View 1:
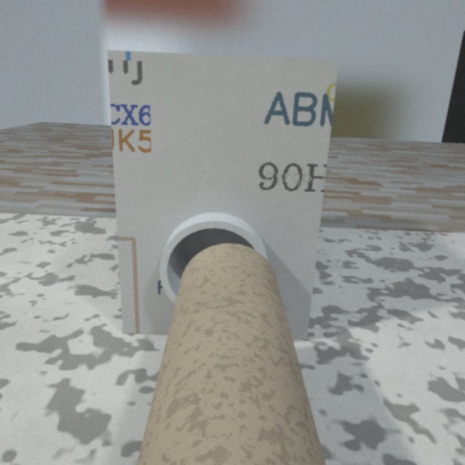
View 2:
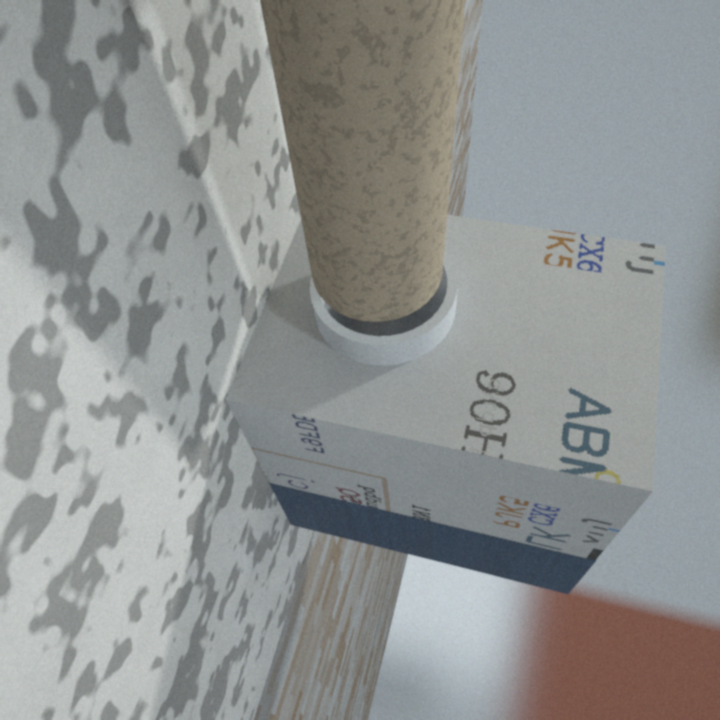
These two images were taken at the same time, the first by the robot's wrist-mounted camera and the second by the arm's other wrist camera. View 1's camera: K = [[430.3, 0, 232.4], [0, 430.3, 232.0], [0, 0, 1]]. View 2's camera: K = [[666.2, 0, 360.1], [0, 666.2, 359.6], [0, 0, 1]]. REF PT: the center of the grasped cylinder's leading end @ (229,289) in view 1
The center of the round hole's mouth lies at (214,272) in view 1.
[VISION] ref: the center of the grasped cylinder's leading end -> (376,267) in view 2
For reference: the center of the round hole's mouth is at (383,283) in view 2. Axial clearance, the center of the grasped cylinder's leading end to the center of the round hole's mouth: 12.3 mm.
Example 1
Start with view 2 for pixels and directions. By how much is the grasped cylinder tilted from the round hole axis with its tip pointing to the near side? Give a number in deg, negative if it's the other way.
-1

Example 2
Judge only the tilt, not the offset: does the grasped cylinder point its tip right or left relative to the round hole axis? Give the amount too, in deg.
left, 1°

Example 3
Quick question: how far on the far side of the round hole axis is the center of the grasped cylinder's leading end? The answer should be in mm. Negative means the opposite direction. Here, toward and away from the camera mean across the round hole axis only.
-4.9

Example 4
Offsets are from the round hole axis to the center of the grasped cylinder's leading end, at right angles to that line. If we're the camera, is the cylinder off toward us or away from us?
toward us
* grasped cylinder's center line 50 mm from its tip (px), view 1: (230,398)
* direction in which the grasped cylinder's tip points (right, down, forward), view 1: [-0.01, -0.31, 0.95]
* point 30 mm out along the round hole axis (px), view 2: (376,194)
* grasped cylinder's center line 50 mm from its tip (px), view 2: (367,77)
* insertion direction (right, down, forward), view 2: [0.08, 0.52, 0.85]
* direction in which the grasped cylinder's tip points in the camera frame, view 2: [0.05, 0.51, 0.86]
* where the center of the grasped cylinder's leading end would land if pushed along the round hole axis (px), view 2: (379,299)
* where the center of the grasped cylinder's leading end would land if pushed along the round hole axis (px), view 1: (229,272)
